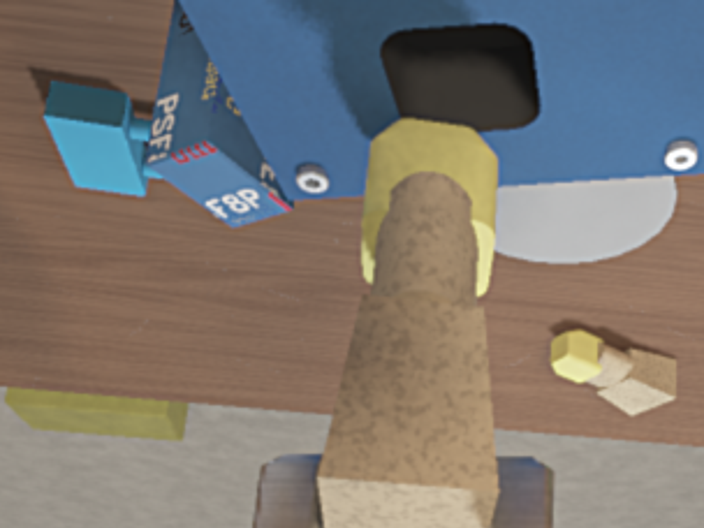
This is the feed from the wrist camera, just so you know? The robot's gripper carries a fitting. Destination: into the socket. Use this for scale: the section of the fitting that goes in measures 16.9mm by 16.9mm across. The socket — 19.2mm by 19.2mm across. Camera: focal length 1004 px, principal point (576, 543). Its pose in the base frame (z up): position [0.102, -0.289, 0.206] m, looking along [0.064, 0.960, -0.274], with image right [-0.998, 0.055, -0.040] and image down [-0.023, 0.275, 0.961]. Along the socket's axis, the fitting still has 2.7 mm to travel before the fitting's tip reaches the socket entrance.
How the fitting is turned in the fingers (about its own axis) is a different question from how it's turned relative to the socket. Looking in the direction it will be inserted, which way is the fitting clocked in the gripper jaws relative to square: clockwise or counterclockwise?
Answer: Clockwise

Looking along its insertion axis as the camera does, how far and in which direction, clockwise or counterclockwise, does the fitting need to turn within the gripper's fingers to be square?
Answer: It needs to turn 10.0° counterclockwise in the fingers.

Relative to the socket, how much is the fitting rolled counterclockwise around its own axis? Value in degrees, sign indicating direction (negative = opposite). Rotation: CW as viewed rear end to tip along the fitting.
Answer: -13.4

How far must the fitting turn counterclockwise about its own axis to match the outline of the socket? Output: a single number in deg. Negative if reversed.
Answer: 13.4

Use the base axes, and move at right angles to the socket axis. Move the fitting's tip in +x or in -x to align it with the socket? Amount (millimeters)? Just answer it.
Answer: -x, 5.6 mm

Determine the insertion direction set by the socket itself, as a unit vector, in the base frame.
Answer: [0.07, 0.00, -1.00]

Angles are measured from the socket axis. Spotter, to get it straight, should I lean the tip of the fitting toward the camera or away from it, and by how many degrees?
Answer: Toward the camera, 4.6°

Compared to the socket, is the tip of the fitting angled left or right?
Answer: Right.

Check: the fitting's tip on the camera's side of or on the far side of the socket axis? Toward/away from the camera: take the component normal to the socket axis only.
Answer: Far side

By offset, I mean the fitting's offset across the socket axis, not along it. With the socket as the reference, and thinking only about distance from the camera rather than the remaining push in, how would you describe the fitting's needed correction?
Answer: Closer to the camera

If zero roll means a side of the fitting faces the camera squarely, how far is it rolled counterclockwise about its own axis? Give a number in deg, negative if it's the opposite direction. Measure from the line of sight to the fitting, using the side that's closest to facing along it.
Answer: 0.3

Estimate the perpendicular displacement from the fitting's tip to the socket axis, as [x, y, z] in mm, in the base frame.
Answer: [-5.6, -10.2, -0.4]

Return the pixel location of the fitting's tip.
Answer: (435, 154)

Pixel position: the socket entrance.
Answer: (463, 82)

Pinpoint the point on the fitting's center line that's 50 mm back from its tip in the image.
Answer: (410, 483)

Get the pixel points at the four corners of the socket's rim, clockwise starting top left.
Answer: (371, 31), (530, 19), (544, 127), (406, 137)

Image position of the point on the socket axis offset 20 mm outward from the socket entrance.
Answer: (464, 217)

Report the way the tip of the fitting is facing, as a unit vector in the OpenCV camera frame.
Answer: [0.01, -0.93, 0.36]

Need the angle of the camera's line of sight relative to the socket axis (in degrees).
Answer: 49.3 deg

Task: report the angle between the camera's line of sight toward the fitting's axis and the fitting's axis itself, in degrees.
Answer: 48.3 deg

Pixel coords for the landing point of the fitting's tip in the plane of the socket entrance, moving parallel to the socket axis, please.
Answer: (435, 137)

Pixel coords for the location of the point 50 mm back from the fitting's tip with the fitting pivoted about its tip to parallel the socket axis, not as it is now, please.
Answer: (433, 496)
